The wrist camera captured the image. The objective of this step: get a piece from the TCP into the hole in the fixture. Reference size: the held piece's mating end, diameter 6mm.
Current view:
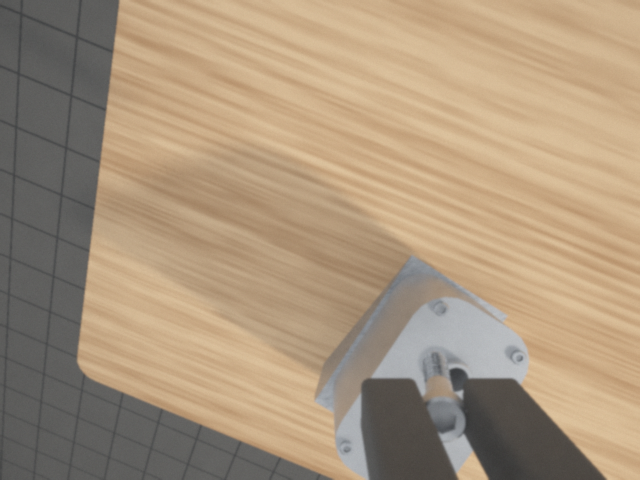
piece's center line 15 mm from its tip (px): (438, 388)
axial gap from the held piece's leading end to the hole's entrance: 13 mm
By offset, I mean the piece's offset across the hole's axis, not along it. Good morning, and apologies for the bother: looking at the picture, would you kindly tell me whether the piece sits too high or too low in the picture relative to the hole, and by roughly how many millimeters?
Too high, by 10 mm
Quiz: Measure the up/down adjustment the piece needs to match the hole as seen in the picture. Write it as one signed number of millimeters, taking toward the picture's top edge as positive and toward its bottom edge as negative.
-10 mm
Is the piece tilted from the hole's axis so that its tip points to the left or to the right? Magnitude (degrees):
10 deg right
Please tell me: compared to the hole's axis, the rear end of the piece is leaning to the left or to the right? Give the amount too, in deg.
10 deg left
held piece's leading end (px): (434, 362)
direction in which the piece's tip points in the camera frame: [0.18, -0.14, 0.97]
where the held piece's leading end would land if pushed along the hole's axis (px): (423, 344)
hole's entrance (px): (456, 379)
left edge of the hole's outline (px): (443, 379)
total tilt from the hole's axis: 10 deg
